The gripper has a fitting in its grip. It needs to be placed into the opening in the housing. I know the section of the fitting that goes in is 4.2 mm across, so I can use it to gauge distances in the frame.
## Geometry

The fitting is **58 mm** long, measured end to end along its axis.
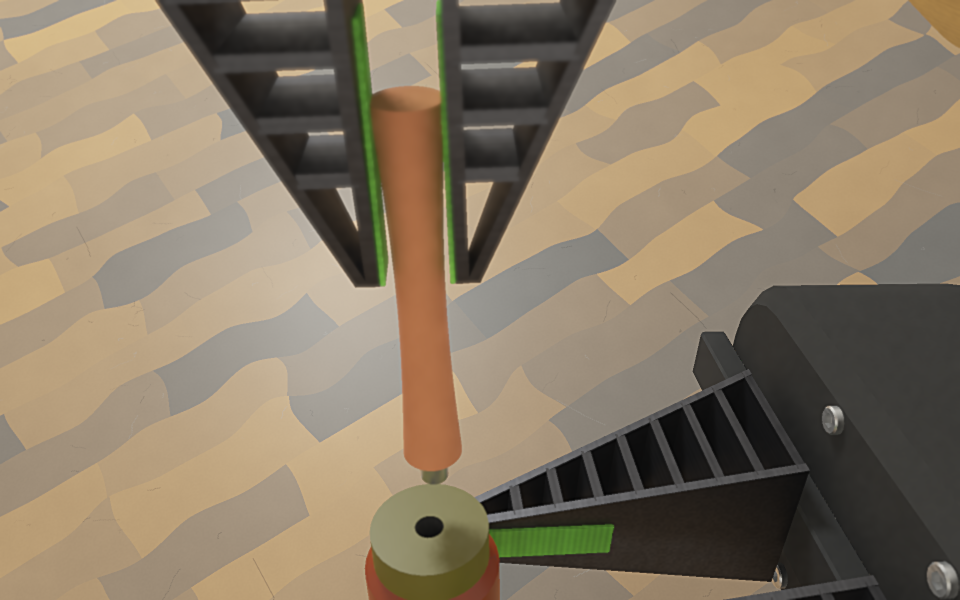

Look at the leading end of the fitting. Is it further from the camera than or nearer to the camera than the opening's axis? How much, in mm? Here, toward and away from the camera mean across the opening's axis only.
further, 3 mm
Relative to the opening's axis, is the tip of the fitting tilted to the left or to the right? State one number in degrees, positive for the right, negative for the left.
0
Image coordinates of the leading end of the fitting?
[434, 474]
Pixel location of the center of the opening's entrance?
[429, 526]
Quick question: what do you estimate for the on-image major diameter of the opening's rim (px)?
29 px
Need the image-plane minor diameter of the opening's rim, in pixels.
22 px
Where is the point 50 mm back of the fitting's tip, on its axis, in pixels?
[410, 162]
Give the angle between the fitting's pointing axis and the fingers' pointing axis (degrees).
0 deg
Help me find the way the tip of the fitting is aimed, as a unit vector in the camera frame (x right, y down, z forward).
[0.03, 0.84, 0.54]
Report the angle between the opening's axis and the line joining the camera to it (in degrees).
42 deg
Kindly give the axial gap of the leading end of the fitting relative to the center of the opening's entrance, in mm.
7 mm
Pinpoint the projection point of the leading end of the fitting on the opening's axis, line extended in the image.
[426, 491]
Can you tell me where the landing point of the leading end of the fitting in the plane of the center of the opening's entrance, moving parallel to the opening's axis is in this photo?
[437, 509]
